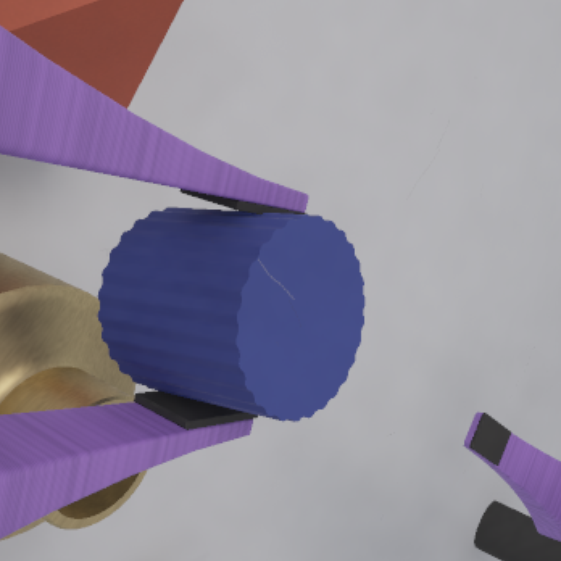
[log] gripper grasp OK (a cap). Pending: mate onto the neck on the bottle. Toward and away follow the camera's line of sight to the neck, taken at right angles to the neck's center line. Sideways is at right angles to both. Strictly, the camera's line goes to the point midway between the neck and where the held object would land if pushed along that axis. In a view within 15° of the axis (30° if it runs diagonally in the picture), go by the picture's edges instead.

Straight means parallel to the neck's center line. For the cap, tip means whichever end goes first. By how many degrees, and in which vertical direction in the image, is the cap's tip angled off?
9° down

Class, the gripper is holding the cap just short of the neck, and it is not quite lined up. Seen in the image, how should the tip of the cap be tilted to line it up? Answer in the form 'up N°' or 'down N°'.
up 9°

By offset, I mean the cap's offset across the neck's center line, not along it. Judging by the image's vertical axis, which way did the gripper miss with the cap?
Up

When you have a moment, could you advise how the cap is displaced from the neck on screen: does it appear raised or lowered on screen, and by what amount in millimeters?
Raised, 30 mm

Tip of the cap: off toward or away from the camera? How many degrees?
Away, 7°

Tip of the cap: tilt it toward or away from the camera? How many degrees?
Toward, 7°

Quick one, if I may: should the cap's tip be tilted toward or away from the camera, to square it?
Toward
